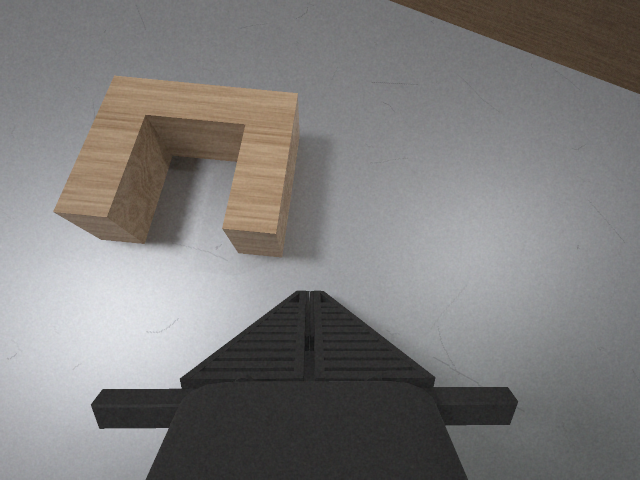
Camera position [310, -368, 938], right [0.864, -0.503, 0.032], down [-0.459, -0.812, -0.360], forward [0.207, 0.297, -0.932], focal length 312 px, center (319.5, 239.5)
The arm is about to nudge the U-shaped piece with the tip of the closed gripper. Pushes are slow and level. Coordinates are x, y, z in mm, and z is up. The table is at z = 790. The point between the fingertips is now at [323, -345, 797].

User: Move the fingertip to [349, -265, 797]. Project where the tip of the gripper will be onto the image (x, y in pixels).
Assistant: [278, 146]

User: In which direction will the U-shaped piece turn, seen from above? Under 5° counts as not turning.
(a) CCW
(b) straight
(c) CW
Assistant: a

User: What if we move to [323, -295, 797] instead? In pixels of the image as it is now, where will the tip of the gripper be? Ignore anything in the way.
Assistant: [260, 211]

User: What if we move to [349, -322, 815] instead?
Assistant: [334, 215]

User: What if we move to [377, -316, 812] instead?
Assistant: [378, 180]
